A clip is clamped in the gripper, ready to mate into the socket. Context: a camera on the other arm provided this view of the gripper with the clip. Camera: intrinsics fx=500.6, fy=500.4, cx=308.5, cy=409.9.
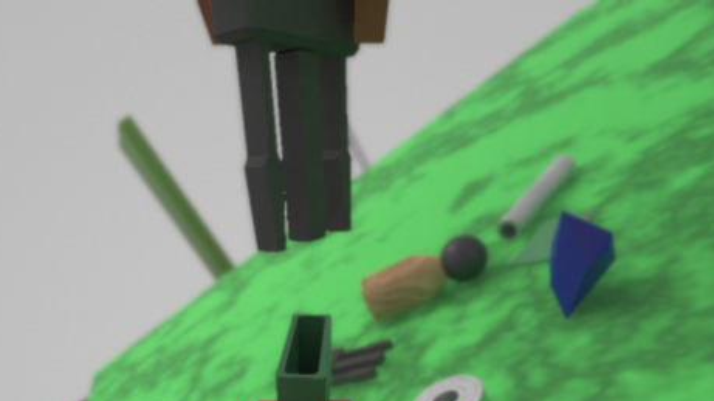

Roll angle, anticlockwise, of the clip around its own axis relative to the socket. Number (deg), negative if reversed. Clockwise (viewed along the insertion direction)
-30

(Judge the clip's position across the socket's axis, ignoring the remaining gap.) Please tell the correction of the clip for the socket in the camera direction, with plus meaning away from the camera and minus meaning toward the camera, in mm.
-3.7 mm

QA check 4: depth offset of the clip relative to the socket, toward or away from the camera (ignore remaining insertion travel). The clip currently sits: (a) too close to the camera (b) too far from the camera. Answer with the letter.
b

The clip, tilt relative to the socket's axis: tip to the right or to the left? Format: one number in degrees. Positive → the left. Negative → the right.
-4

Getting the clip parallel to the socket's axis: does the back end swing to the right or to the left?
right

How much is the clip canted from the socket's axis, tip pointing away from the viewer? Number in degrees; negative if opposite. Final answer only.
-4

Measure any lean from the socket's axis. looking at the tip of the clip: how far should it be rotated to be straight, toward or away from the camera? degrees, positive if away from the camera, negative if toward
+4°

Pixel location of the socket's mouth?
x=307, y=341

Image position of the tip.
x=307, y=240

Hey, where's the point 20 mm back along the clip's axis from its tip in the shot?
x=299, y=117

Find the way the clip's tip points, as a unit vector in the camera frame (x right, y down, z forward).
[0.07, 0.89, 0.46]

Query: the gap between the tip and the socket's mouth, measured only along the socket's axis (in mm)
19.1

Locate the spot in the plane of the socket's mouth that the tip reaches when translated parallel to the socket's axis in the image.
x=308, y=334

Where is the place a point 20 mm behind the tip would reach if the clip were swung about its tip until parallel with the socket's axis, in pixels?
x=307, y=116

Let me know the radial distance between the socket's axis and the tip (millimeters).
3.7
